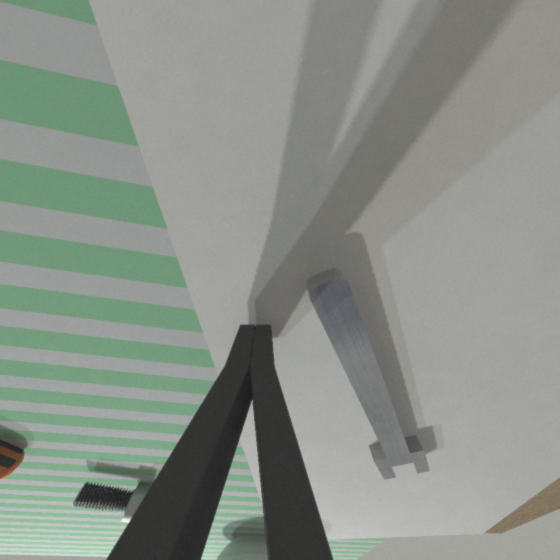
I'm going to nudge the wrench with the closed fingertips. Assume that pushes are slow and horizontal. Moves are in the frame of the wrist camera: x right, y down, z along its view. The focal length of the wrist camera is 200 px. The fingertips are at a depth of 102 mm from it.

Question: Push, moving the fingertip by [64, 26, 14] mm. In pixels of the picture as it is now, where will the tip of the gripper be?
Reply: [368, 378]

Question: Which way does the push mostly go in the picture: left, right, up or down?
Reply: right

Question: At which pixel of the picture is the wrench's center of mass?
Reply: [380, 412]

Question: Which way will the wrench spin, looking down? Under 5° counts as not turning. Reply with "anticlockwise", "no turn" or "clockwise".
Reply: clockwise
